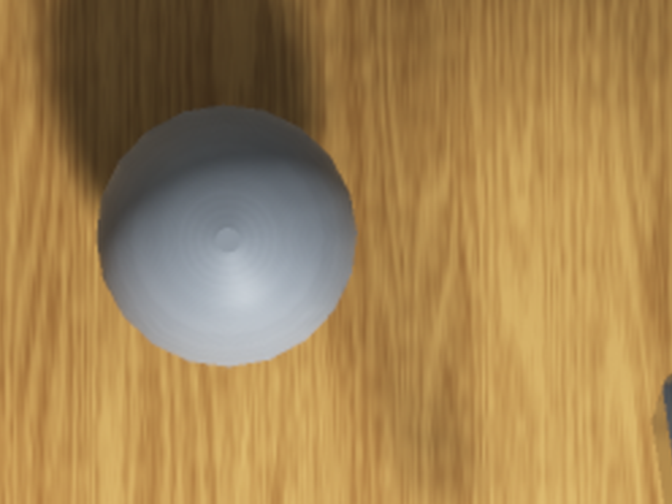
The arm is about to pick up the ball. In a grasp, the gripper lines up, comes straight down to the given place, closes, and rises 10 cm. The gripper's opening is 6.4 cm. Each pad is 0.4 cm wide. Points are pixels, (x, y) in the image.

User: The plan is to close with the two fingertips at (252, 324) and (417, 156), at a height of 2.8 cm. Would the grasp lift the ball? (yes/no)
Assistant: no
